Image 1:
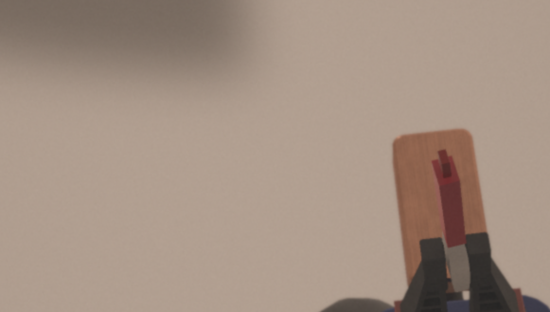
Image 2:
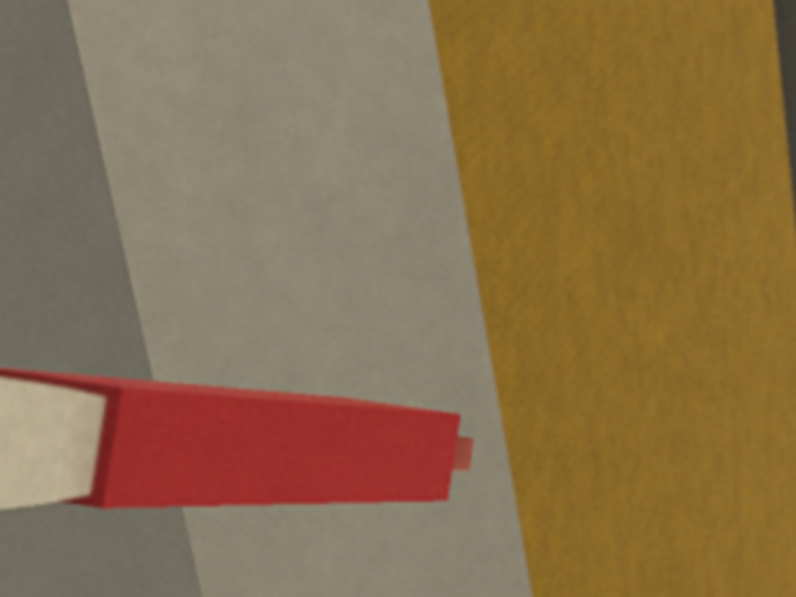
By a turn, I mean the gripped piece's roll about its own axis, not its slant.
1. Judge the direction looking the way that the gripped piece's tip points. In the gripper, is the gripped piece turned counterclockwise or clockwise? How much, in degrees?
clockwise, 7.7 degrees
